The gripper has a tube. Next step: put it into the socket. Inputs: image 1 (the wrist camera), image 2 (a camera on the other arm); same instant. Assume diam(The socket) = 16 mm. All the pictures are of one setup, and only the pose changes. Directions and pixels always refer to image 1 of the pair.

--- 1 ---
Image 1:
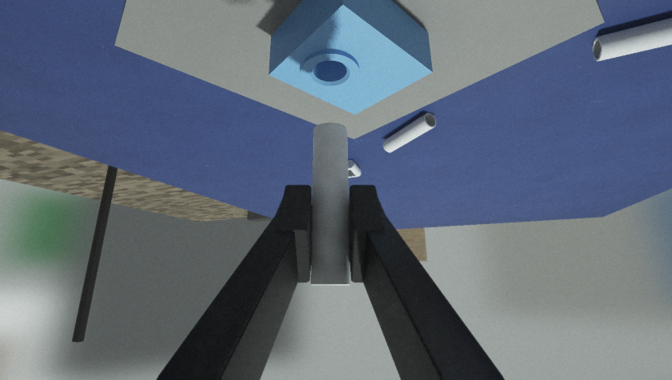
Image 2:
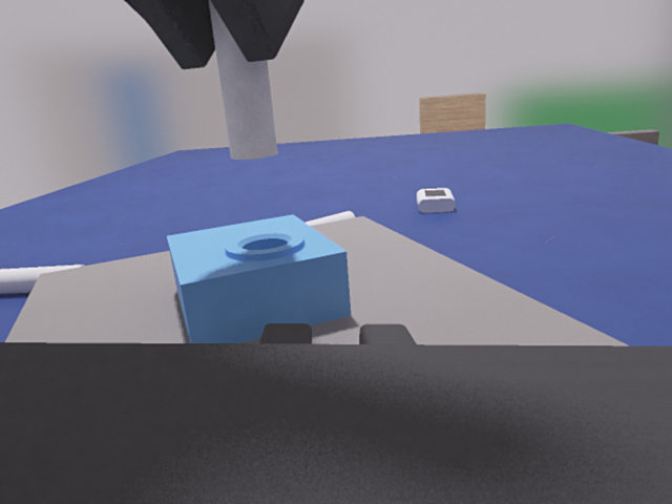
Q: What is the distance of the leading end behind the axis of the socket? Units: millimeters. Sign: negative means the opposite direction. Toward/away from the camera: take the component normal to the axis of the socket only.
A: 0
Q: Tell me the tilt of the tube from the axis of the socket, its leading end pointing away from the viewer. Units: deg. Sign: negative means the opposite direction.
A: 0
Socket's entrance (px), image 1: (330, 74)
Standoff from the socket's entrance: 29 mm

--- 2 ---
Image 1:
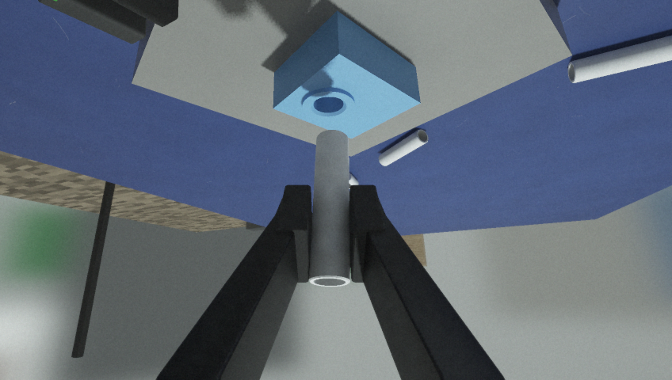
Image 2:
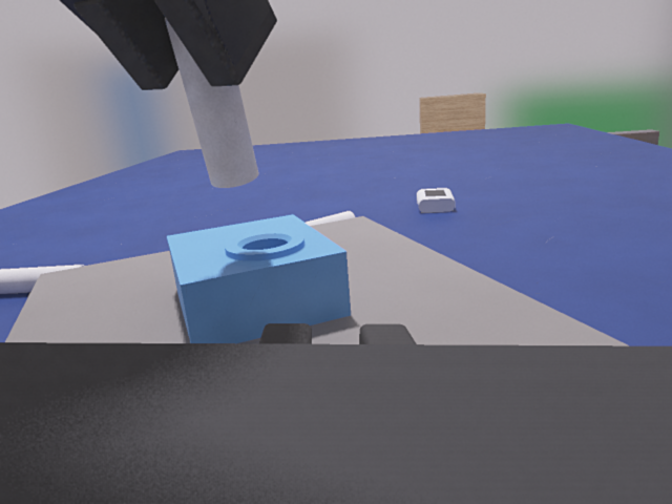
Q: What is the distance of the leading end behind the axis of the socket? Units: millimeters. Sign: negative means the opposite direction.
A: -10
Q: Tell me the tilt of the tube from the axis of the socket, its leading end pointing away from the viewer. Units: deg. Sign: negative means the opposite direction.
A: +13
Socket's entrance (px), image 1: (328, 107)
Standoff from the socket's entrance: 24 mm

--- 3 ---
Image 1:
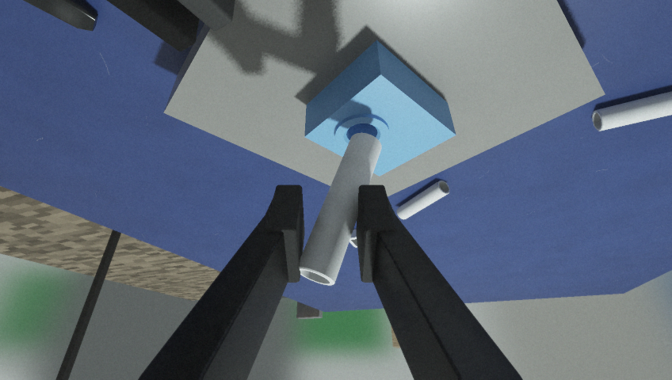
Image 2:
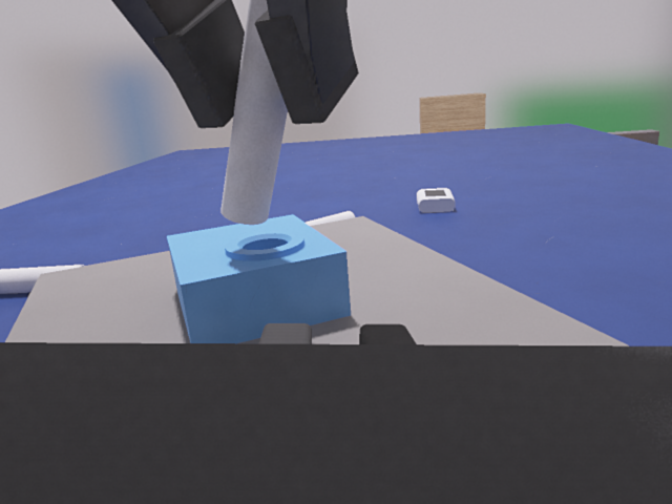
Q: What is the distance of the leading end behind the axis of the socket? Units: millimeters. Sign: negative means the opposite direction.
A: -8
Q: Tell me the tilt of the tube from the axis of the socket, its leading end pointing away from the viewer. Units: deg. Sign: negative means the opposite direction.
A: +3
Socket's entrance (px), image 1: (362, 136)
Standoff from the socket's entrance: 12 mm

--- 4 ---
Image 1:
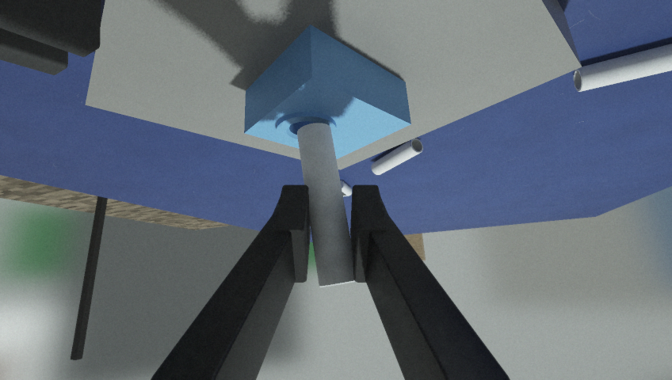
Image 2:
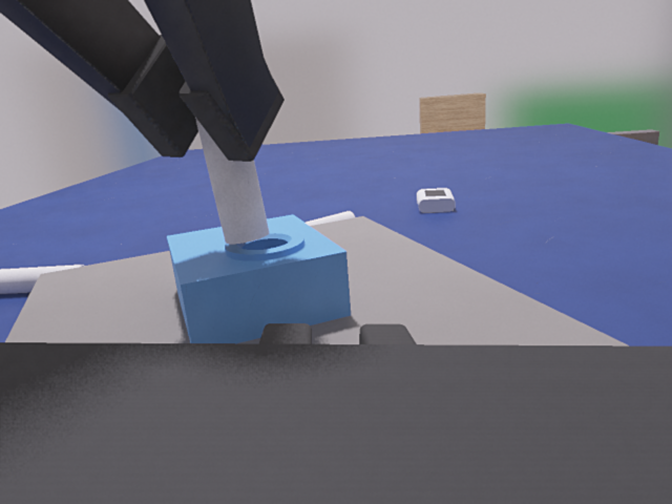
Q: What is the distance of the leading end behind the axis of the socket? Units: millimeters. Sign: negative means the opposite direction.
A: -5
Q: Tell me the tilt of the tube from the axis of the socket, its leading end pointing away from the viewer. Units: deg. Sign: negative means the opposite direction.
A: 0
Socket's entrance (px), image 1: (306, 131)
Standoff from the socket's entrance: 3 mm

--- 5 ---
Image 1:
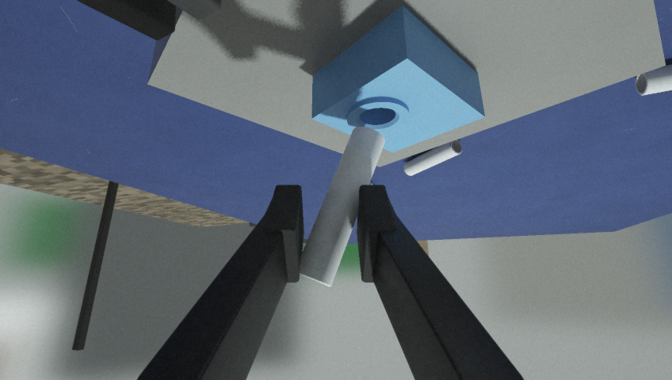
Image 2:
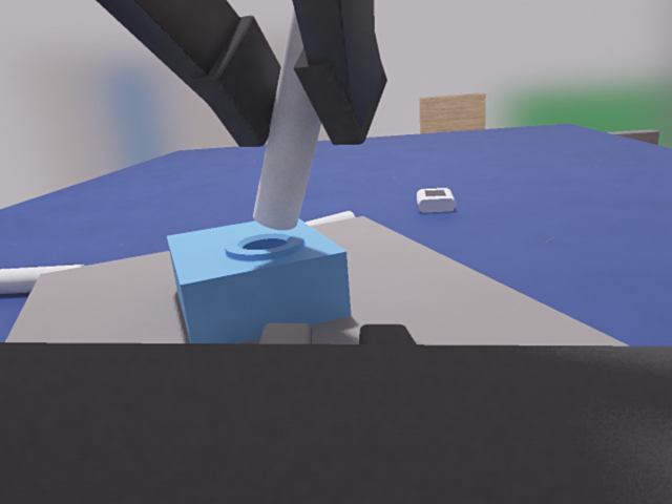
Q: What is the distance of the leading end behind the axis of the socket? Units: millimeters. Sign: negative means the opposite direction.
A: +1
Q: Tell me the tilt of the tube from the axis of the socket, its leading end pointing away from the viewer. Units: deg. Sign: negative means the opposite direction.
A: +4
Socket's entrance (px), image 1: (377, 119)
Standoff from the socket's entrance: 8 mm
